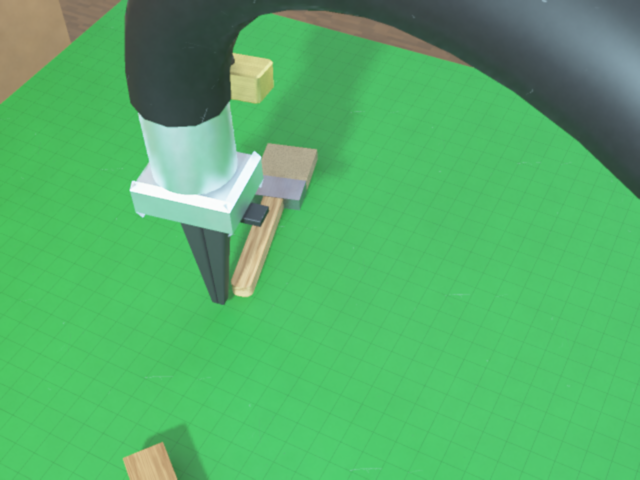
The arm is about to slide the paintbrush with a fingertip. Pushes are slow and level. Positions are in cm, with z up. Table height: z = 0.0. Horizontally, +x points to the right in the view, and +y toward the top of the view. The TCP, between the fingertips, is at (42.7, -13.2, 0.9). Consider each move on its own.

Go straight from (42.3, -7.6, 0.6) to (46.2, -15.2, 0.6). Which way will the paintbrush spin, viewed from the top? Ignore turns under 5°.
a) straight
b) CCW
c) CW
b

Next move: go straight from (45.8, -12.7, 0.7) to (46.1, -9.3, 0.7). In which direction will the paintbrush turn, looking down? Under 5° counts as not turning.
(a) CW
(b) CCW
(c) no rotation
c

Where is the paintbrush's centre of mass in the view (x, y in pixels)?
(273, 201)

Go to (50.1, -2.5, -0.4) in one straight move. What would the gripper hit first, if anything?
The paintbrush

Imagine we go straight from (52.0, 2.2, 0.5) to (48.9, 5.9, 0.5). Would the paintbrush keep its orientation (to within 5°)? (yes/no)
no

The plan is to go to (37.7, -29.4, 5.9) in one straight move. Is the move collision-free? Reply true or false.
true

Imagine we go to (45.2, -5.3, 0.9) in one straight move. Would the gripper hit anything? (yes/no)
yes

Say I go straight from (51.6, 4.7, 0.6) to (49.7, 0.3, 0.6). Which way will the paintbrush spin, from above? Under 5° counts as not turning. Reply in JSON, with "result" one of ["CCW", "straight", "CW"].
{"result": "straight"}

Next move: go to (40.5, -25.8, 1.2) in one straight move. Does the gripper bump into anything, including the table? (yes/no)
no

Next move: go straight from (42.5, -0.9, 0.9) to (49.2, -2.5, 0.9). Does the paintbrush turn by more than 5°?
Yes.

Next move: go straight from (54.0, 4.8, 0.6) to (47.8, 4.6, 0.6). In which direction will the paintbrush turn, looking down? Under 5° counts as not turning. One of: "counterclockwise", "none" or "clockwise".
counterclockwise

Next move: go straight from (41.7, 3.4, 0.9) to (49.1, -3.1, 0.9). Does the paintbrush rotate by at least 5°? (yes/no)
yes

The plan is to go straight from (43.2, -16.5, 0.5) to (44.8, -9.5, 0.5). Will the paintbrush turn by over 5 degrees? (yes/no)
no

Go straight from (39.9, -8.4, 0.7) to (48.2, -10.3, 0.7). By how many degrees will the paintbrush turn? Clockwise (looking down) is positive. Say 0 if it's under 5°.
-25

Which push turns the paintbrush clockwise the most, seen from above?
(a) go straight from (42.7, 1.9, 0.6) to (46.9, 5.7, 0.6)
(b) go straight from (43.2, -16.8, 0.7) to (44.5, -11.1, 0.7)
(a)

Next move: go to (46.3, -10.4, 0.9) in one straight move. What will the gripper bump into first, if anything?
The paintbrush

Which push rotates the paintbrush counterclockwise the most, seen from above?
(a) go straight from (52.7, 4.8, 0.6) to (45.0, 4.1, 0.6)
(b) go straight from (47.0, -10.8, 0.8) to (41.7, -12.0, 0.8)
(a)
